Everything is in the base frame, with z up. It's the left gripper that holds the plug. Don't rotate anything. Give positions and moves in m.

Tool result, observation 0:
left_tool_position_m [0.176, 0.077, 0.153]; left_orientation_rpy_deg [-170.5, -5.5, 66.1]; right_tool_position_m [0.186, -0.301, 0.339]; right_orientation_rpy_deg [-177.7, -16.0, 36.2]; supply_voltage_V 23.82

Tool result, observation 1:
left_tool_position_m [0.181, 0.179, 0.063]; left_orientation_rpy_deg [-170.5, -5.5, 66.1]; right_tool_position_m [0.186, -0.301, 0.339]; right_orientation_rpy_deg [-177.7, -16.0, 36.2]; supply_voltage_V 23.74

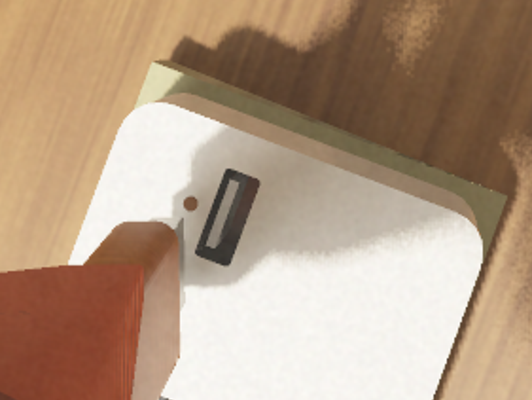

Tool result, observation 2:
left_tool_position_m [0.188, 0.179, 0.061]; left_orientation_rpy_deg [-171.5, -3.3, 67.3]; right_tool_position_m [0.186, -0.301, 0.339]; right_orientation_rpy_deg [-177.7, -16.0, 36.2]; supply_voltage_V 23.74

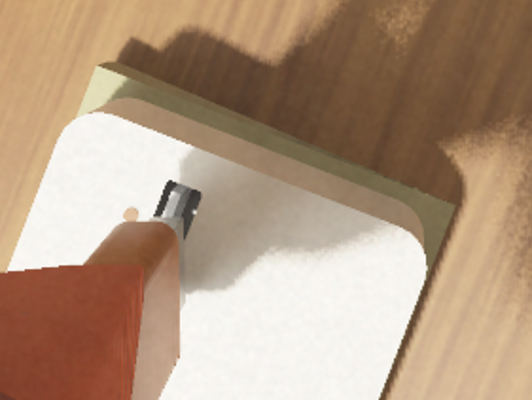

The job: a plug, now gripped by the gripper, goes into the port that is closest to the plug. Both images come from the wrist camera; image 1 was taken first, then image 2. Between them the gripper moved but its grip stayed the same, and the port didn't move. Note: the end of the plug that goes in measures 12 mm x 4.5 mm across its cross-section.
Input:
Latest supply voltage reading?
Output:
23.74 V

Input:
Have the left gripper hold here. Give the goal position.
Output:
[0.188, 0.179, 0.061]
